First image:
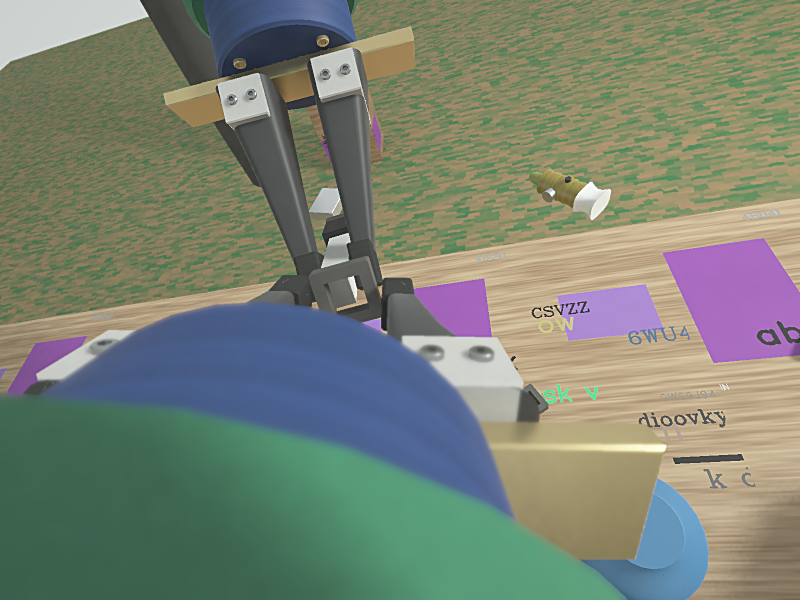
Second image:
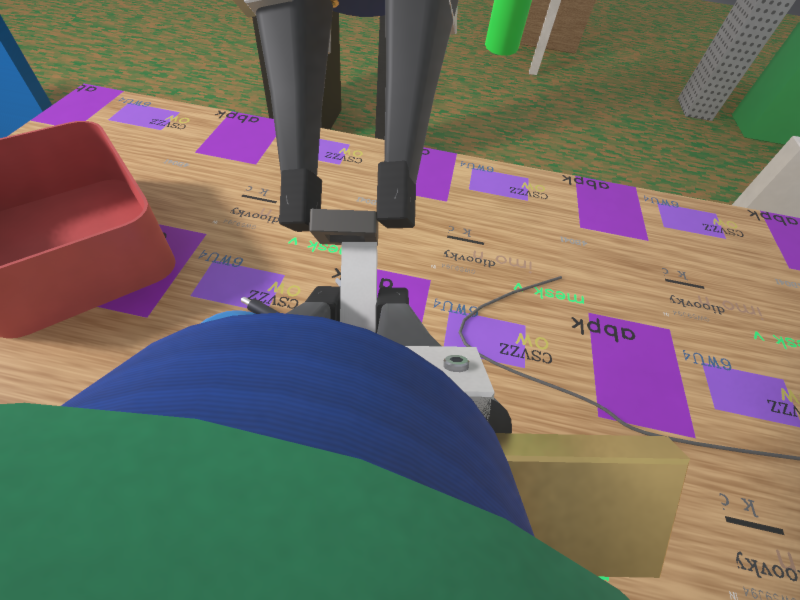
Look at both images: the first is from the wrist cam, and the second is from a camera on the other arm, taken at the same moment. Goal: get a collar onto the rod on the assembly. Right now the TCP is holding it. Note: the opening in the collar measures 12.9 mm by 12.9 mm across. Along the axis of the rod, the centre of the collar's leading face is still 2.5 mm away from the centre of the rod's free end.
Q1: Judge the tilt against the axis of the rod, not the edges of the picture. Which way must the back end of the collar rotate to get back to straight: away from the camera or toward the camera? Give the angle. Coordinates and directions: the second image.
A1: Away from the camera, 6°
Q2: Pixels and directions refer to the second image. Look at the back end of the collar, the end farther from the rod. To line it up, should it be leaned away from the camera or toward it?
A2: Away
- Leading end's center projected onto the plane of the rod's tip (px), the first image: [348, 288]
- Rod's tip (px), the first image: [336, 293]
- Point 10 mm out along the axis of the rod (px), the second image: [360, 219]
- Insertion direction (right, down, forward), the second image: [0.00, 0.99, -0.17]
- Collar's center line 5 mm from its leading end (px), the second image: [346, 225]
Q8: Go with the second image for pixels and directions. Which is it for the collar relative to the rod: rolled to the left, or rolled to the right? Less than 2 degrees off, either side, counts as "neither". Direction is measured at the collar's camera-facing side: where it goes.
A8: neither
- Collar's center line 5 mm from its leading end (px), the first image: [347, 294]
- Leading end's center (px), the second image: [345, 239]
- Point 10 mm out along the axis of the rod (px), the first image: [335, 304]
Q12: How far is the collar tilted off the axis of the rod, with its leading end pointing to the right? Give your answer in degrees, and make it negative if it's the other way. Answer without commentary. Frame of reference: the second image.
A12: -1
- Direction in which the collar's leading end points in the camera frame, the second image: [-0.03, 1.00, -0.07]
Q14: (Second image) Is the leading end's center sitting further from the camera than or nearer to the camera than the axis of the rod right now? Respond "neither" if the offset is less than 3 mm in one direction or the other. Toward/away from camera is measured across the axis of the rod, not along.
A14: neither
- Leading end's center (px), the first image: [348, 290]
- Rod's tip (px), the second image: [360, 246]
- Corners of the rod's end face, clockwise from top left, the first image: [316, 283], [346, 275], [356, 302], [327, 311]
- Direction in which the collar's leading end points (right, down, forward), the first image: [-0.02, -0.31, 0.95]
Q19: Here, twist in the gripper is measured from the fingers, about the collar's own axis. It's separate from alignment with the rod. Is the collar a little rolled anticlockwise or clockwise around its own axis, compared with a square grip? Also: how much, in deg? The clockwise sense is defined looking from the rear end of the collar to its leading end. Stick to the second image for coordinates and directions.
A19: Anticlockwise, 17 degrees
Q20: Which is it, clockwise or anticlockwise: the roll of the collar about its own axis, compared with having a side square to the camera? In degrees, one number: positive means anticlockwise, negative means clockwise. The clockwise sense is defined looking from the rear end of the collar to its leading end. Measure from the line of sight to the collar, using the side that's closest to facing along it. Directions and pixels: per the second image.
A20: -6
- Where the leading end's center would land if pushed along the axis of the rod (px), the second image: [345, 246]
